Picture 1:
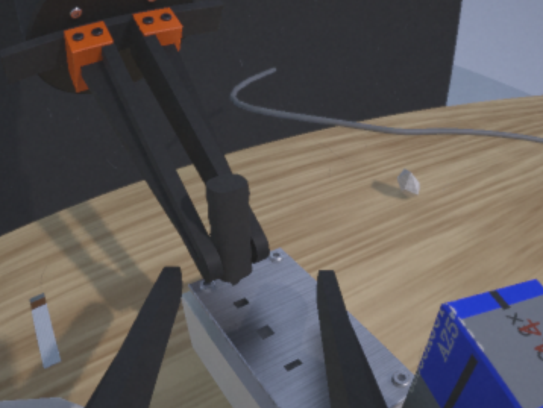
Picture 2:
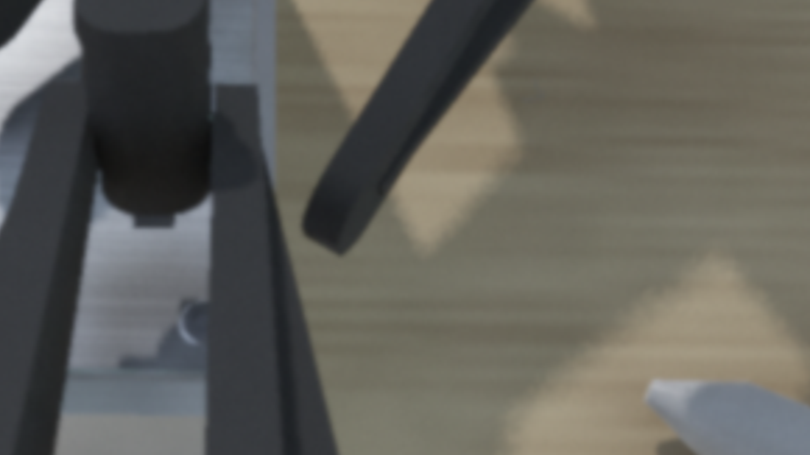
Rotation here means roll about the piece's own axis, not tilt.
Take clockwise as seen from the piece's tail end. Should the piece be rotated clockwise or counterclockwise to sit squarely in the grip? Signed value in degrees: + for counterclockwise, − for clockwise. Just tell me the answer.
-2.8
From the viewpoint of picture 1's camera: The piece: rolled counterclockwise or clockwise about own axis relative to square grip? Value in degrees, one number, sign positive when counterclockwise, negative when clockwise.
2.8
